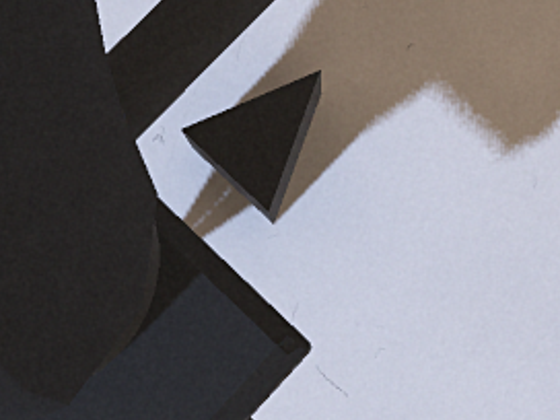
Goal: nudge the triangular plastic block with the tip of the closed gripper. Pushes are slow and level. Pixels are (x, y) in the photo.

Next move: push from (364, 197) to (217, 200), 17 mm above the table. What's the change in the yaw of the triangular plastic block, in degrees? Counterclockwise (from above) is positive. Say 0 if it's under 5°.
-55
